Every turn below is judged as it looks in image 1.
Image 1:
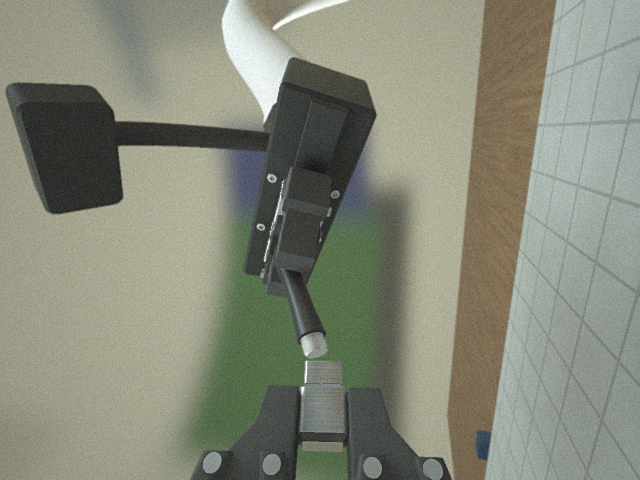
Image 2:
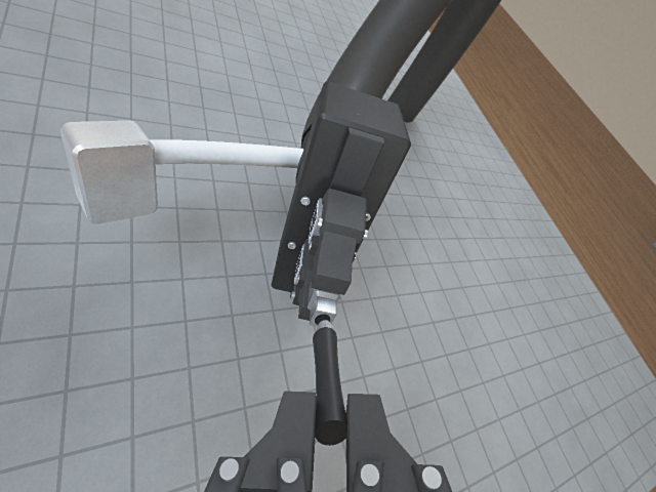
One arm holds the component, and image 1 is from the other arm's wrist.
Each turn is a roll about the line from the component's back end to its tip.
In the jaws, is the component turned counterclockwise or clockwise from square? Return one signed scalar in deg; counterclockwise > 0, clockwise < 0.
15
